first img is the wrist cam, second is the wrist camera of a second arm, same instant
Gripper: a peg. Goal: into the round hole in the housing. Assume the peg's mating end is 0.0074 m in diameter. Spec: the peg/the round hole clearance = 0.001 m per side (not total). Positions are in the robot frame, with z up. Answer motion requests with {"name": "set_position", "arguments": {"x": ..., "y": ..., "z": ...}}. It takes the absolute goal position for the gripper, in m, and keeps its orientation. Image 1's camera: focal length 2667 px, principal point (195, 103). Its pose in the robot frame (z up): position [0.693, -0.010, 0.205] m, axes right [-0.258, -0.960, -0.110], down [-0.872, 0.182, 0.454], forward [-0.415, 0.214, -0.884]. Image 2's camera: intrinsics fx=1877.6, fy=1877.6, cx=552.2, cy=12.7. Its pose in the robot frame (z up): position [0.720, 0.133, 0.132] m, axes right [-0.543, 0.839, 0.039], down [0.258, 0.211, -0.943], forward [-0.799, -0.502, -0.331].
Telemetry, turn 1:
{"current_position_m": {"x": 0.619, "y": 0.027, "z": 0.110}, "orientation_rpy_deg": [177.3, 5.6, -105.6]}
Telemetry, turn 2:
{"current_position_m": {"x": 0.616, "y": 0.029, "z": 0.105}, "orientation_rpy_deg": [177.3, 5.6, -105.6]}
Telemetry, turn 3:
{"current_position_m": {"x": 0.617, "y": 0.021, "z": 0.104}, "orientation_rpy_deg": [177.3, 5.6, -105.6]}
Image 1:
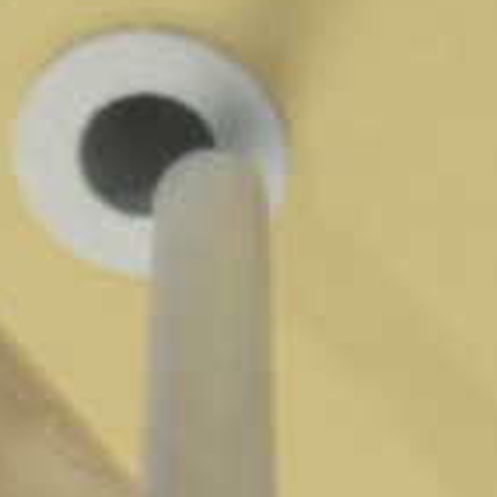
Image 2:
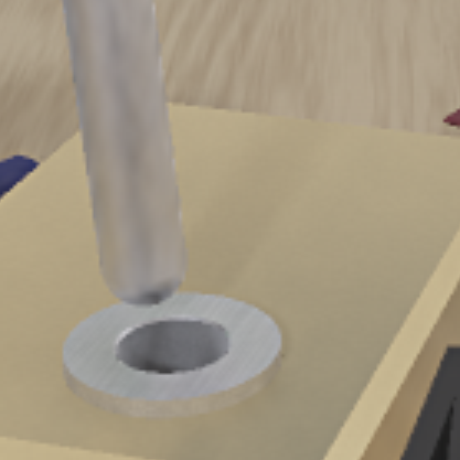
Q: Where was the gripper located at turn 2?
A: {"x": 0.616, "y": 0.029, "z": 0.105}
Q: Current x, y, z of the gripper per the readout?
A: {"x": 0.617, "y": 0.021, "z": 0.104}
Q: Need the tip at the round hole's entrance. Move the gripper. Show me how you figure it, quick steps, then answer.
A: Now at {"x": 0.617, "y": 0.021, "z": 0.104}
Move by {"x": 0.002, "y": 0.004, "z": -0.002}
x: 0.617 + 0.002 = 0.619
y: 0.021 + 0.004 = 0.025
z: 0.104 - 0.002 = 0.102
So: {"name": "set_position", "arguments": {"x": 0.619, "y": 0.025, "z": 0.102}}
